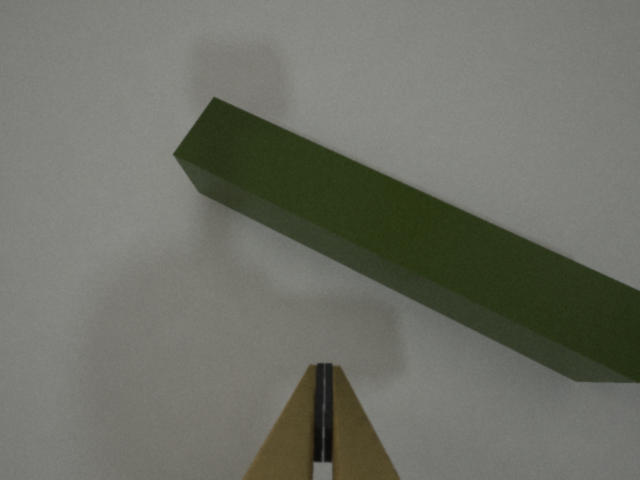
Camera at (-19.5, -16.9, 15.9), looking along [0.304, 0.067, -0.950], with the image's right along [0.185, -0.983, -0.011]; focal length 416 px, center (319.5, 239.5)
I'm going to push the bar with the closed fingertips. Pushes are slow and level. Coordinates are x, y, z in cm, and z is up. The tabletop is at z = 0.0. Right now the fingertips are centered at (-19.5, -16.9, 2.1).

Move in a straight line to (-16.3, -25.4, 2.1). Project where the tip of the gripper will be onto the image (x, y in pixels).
(600, 326)

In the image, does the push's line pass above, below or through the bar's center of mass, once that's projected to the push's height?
Below it

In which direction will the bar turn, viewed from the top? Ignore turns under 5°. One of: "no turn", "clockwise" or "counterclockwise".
counterclockwise

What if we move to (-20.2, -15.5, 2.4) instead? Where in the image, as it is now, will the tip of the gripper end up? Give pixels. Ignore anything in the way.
(274, 391)

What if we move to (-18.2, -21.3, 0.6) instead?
(455, 362)
